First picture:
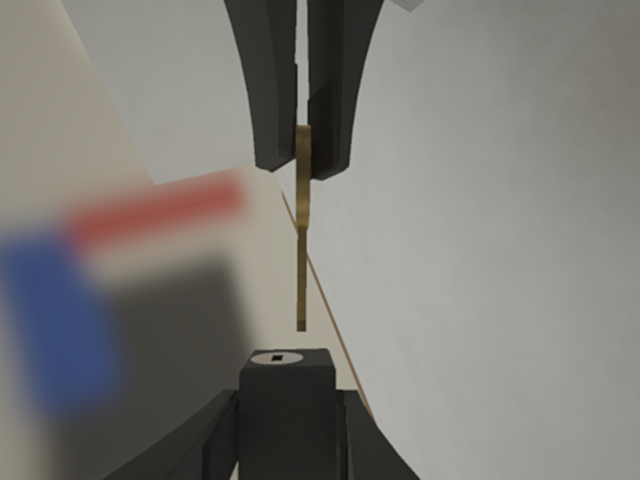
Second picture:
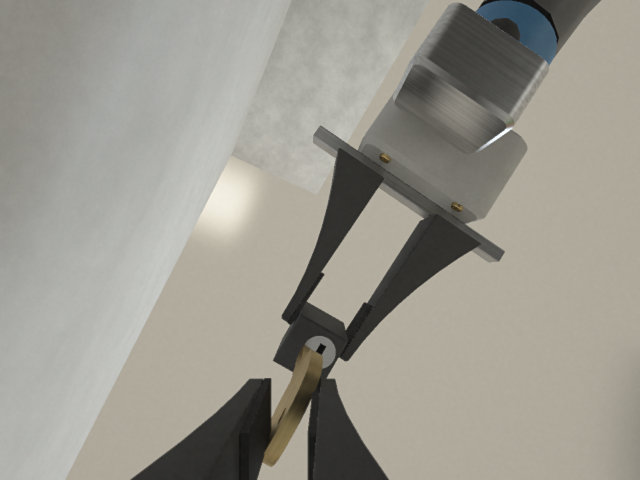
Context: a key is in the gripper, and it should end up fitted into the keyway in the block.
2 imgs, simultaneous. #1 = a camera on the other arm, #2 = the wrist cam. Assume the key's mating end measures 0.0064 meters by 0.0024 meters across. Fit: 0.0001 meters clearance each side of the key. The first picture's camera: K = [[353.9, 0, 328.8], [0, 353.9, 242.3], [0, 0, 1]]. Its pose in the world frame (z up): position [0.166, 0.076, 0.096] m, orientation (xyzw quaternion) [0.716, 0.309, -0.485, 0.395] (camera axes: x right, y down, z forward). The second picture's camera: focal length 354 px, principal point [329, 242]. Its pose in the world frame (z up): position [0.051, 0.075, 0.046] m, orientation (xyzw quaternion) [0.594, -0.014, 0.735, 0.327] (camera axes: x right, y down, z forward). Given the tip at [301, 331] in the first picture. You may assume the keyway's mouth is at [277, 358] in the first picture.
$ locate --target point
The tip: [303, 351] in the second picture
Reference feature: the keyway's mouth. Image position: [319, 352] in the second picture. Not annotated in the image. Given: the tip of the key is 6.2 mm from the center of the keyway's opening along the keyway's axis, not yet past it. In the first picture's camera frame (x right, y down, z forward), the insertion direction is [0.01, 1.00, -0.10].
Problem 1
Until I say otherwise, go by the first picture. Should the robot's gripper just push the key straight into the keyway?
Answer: No. Move the key 6 mm to the left and 1 mm nearer to the camera. Then slide it straight in.

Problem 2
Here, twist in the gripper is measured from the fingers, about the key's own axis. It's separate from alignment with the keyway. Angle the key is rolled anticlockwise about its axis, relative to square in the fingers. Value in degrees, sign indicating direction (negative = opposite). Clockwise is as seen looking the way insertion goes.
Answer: -29.0

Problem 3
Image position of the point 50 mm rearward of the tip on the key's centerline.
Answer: [302, 138]

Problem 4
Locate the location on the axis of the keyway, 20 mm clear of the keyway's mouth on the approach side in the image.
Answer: [277, 275]

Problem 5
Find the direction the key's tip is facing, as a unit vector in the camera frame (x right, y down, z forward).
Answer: [0.00, 0.99, -0.12]

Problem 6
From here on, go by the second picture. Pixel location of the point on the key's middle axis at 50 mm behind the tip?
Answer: [286, 428]

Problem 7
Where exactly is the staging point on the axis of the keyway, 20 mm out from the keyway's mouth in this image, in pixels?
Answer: [318, 372]

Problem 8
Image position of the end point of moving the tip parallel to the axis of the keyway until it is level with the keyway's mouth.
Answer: [304, 346]

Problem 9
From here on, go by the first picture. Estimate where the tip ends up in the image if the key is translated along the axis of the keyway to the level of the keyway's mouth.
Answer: [301, 356]
